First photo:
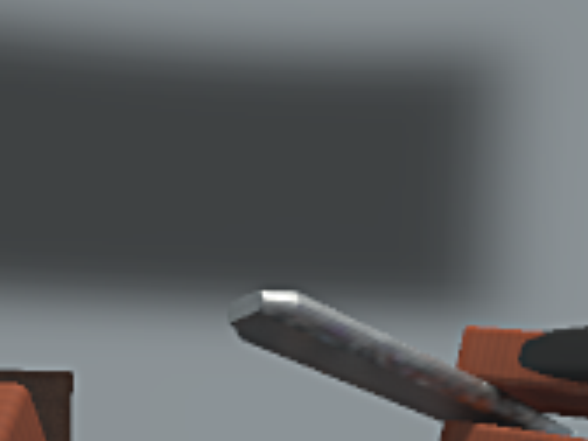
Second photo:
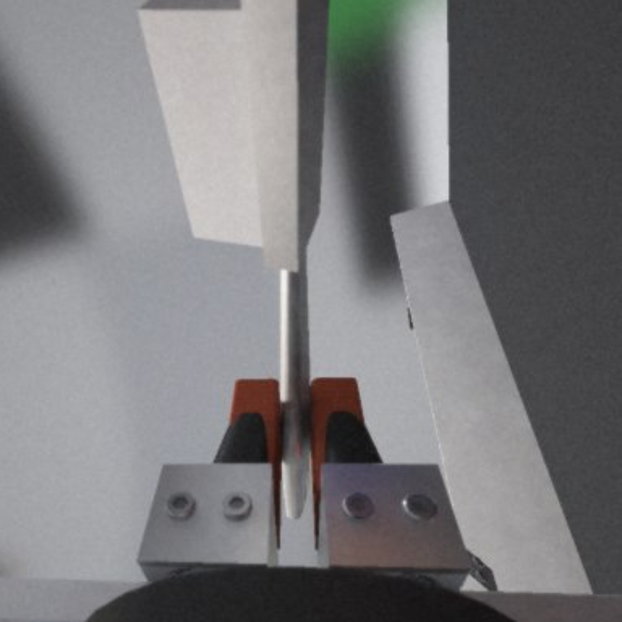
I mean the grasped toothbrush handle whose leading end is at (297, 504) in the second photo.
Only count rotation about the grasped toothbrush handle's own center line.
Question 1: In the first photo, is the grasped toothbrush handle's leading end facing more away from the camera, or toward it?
Toward

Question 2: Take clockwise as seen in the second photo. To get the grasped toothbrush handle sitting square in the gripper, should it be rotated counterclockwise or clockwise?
Counterclockwise

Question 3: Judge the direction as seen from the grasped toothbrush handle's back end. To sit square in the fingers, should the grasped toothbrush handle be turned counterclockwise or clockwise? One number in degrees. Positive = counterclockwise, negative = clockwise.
15.7
